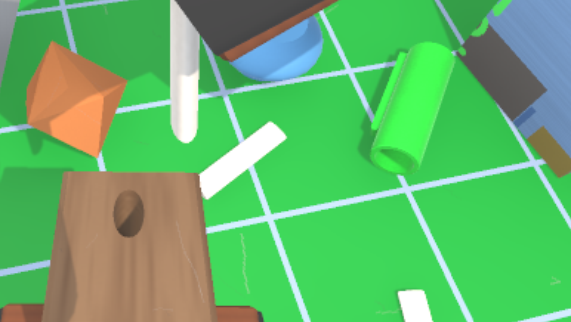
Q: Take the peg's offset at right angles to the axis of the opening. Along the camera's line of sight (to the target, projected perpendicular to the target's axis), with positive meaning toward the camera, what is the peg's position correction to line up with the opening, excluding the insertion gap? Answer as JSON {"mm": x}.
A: {"mm": -4.4}

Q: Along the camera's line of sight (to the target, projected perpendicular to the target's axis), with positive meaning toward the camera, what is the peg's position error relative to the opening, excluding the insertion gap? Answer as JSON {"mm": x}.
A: {"mm": 4.4}

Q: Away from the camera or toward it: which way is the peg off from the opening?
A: toward

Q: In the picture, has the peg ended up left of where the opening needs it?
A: No

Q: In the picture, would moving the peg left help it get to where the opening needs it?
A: Yes

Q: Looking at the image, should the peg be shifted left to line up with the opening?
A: Yes

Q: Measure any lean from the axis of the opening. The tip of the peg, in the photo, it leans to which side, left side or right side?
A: right
